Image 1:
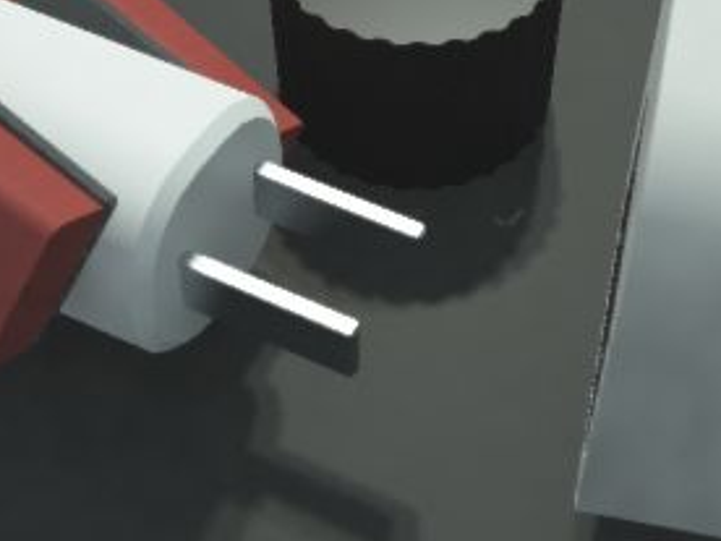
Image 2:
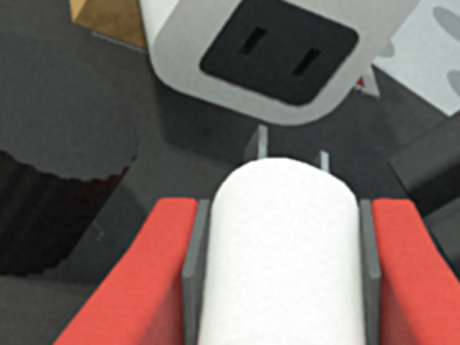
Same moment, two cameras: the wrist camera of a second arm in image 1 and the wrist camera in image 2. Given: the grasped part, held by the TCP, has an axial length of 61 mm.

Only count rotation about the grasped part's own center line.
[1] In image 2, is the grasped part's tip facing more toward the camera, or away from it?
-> Away

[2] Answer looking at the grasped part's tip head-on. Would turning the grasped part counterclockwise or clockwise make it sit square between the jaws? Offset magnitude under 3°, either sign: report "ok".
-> Clockwise
